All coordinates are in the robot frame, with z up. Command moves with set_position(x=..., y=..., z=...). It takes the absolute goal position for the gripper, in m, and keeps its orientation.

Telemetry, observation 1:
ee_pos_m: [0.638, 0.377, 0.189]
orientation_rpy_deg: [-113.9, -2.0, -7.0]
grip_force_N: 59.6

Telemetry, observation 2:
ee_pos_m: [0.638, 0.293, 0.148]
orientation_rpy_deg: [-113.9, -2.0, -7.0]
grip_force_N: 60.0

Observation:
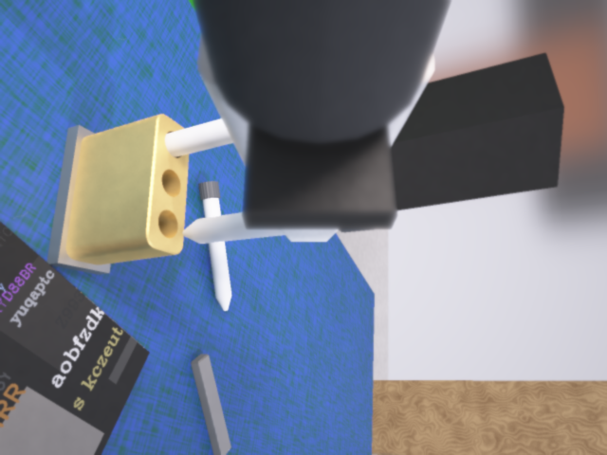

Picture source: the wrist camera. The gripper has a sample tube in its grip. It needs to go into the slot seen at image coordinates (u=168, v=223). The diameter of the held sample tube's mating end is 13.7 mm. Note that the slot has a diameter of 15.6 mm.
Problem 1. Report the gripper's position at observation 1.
[0.638, 0.377, 0.189]
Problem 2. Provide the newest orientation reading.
[-113.9, -2.0, -7.0]
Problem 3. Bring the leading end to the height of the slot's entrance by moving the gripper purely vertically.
set_position(x=0.638, y=0.293, z=0.147)
